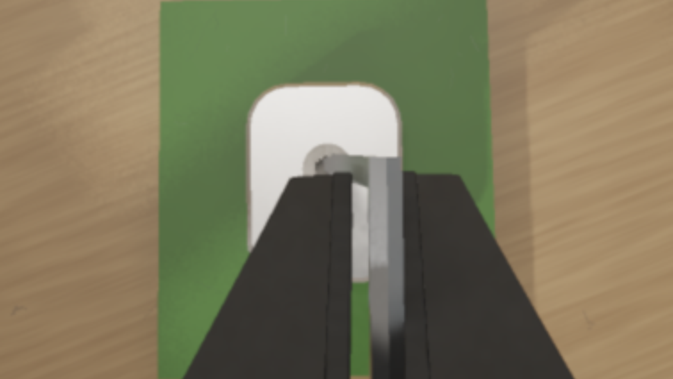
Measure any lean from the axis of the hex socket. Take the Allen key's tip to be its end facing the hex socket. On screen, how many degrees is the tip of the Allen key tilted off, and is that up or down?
3°, up
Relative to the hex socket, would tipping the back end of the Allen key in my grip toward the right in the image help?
No
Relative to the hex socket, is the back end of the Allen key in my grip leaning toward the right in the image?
Yes
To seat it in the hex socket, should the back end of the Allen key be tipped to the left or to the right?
left
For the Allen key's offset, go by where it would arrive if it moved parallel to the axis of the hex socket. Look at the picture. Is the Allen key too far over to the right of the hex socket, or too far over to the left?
right
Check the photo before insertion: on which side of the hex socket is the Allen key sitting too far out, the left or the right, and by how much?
The right, 1 mm
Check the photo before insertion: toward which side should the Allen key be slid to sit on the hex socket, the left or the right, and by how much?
The left, 1 mm
